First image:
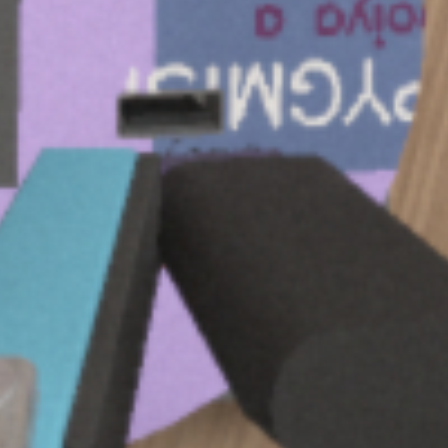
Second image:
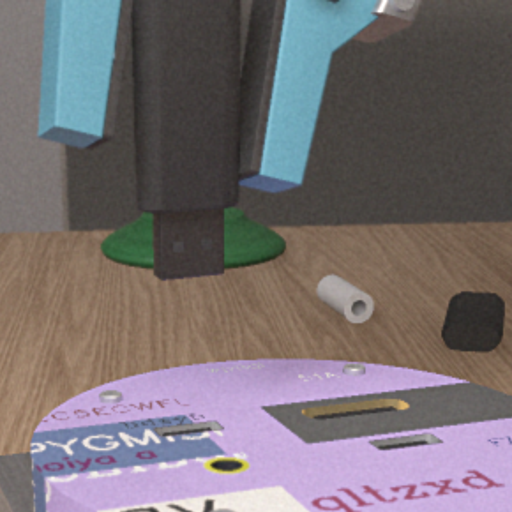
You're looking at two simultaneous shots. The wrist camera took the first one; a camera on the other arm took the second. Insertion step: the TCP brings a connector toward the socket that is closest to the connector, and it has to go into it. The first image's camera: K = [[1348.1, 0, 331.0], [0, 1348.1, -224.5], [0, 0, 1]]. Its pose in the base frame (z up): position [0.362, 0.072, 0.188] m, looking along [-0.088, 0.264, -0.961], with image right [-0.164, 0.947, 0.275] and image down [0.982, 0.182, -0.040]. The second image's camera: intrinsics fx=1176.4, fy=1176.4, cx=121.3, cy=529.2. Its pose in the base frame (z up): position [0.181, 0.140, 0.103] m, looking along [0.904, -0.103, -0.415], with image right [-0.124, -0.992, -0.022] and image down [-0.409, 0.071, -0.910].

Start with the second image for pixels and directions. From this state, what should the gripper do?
It's lined up and straight, so push it straight in.
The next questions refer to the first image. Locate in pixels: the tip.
x=218, y=174
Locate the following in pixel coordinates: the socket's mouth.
x=170, y=113
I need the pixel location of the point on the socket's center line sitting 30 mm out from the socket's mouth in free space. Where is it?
x=220, y=175
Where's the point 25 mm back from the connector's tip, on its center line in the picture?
x=283, y=250
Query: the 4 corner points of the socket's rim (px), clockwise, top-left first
x=119, y=95, x=222, y=91, x=221, y=131, x=118, y=136
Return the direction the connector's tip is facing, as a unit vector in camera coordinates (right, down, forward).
[-0.29, 0.04, 0.96]
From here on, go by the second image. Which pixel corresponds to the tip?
x=188, y=275
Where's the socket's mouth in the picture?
x=188, y=429
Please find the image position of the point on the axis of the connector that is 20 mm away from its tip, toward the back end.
x=187, y=159
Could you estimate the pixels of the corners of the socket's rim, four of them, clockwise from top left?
x=154, y=428, x=214, y=421, x=223, y=429, x=161, y=436
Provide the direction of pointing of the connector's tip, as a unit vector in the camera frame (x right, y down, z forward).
[0.03, 0.91, 0.42]
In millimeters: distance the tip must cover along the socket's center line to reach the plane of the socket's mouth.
29 mm
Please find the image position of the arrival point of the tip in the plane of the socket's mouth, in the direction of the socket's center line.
x=188, y=428
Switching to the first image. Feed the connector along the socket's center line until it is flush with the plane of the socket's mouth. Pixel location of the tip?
x=170, y=114
